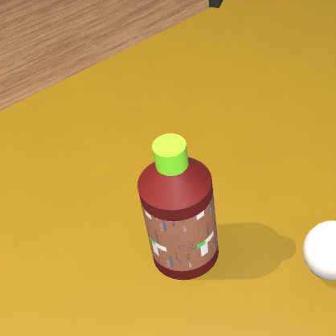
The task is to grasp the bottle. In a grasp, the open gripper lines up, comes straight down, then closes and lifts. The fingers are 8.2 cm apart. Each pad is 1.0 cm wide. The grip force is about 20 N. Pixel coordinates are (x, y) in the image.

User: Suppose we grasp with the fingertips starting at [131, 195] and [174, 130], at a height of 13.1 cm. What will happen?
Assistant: A finger catches its edge, and pushes it aside.
